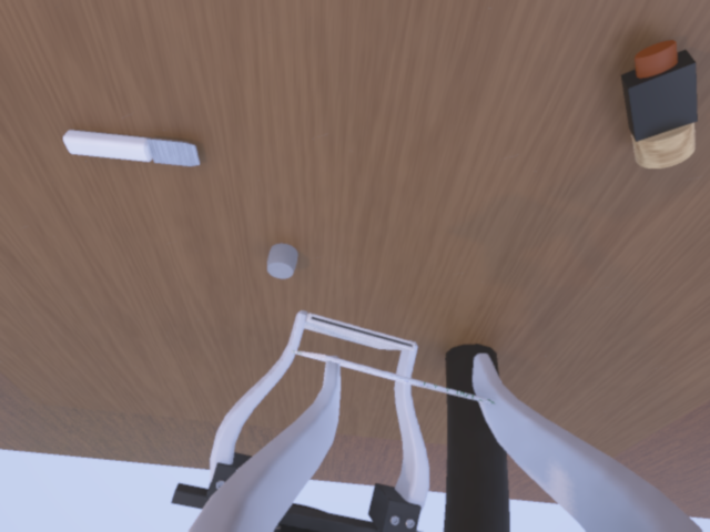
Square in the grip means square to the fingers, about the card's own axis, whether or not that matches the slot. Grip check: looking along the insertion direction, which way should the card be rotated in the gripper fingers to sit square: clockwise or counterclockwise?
Counterclockwise
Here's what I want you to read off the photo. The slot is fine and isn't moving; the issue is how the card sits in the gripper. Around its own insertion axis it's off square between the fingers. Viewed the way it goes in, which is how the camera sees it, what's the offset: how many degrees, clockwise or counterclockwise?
16 degrees clockwise
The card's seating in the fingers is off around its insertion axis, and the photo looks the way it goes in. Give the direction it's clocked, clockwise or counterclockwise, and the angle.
clockwise, 16°
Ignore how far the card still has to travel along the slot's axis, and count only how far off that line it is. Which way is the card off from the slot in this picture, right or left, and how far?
Left, 12.3 mm
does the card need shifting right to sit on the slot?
yes
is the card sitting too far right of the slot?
no
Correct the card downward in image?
No
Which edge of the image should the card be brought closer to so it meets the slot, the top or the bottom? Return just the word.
top
